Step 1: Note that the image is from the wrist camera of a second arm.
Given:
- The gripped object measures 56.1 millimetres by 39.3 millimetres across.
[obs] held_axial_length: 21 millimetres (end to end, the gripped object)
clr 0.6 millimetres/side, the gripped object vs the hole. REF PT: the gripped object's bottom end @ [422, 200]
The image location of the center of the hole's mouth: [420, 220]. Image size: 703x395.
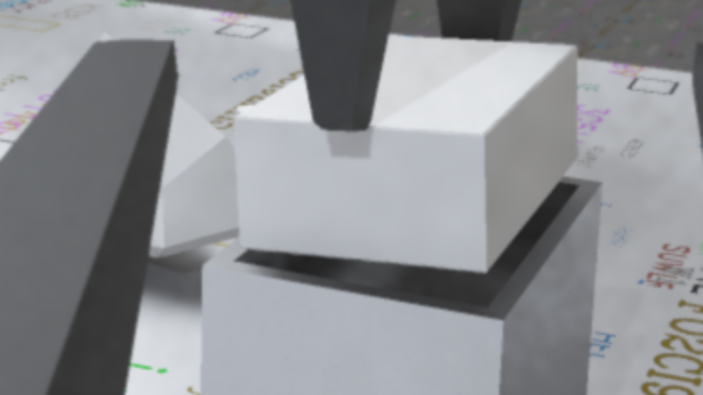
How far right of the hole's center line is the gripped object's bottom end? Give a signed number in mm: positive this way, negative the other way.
0
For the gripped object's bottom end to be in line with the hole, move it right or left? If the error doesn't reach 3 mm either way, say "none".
none
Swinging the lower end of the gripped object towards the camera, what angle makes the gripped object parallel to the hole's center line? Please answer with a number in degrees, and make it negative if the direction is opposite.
-1
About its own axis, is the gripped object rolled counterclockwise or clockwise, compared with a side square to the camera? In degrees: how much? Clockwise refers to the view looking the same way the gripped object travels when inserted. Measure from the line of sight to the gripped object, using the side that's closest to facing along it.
clockwise, 20 degrees
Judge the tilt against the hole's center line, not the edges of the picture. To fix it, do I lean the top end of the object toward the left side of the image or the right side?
Right side
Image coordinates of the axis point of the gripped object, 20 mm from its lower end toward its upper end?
[419, 83]
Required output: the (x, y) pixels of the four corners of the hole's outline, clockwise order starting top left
[232, 261], [368, 152], [580, 185], [487, 307]
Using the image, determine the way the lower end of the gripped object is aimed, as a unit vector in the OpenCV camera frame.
[0.02, 0.98, 0.19]
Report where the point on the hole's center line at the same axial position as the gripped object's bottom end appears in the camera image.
[421, 203]
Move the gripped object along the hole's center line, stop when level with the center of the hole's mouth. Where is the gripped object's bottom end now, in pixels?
[421, 217]
